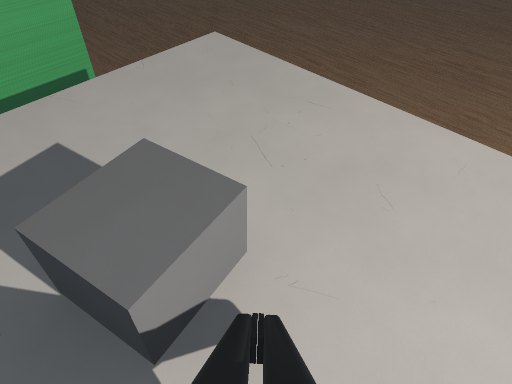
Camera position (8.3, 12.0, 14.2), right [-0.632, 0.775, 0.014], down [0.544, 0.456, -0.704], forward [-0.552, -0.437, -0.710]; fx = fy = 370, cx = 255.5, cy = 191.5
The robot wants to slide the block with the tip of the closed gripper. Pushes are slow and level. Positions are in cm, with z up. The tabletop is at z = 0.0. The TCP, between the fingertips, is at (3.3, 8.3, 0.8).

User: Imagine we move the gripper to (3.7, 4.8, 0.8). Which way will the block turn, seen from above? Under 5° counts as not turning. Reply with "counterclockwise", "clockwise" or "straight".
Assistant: straight

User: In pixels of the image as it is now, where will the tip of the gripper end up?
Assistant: (187, 280)
